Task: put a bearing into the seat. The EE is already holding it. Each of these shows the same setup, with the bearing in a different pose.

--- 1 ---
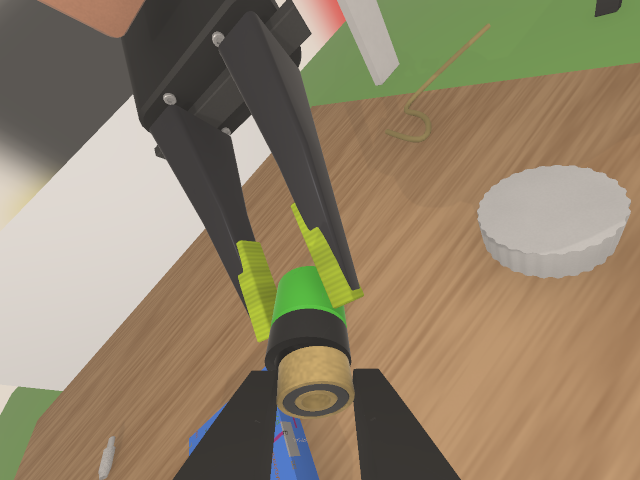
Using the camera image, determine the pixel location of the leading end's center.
(314, 367)

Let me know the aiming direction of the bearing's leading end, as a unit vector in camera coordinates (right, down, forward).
[-0.09, -0.53, 0.84]

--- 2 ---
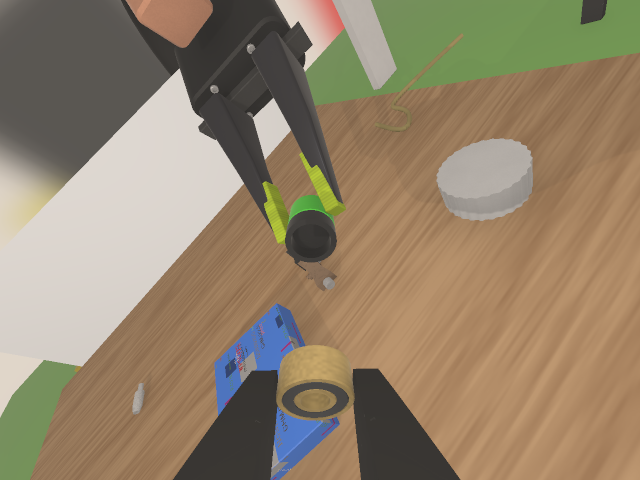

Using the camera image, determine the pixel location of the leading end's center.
(315, 368)

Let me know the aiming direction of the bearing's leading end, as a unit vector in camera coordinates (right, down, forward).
[-0.02, -0.49, 0.87]

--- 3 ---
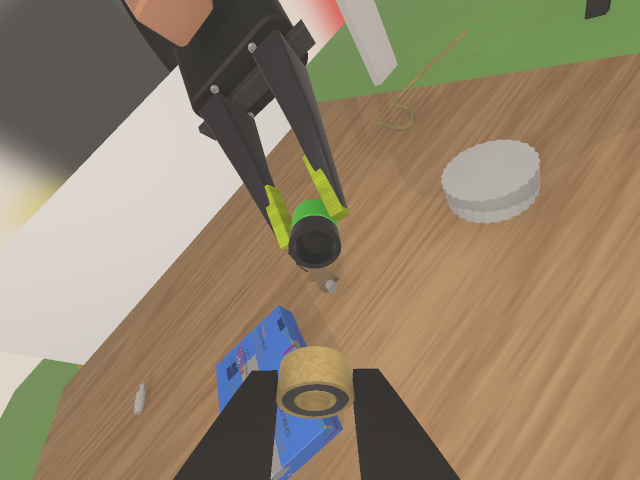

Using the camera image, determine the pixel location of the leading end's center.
(315, 367)

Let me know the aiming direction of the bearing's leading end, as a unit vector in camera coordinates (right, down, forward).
[-0.02, -0.53, 0.85]

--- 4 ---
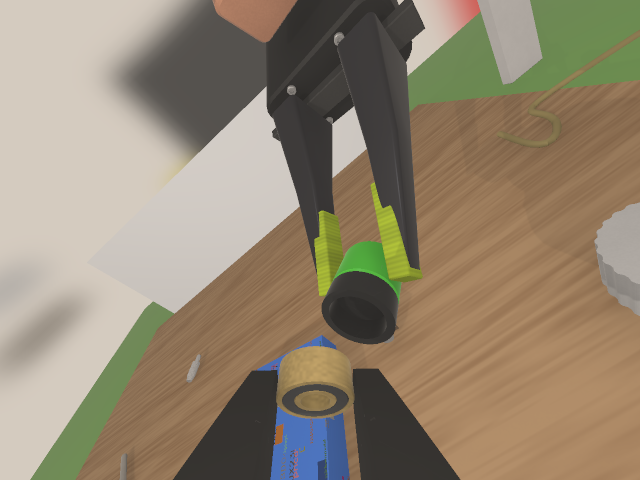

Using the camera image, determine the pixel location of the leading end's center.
(315, 367)

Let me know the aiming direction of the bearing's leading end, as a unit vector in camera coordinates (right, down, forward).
[-0.02, -0.53, 0.85]

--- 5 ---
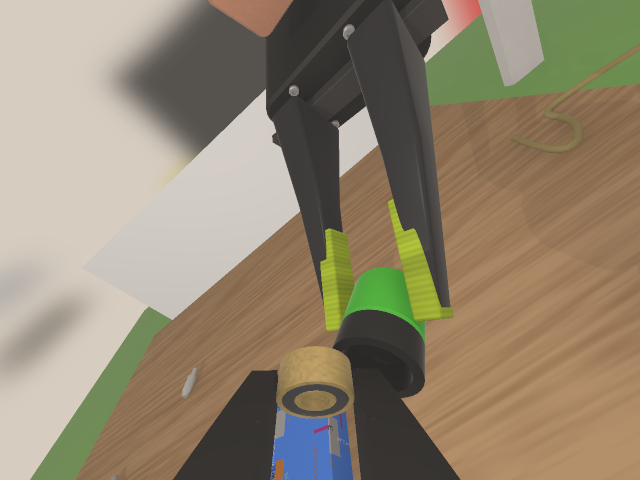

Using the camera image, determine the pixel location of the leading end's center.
(315, 367)

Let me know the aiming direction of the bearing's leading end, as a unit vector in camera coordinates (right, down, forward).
[-0.02, -0.53, 0.85]

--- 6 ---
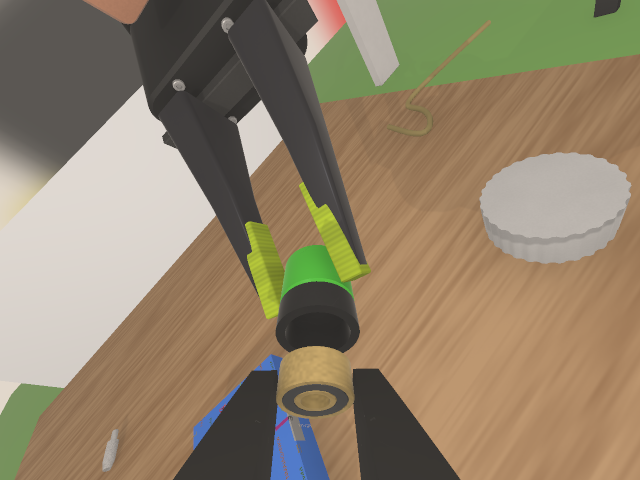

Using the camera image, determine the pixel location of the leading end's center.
(315, 367)

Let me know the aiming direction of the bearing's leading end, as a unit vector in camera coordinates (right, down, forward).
[-0.02, -0.53, 0.85]
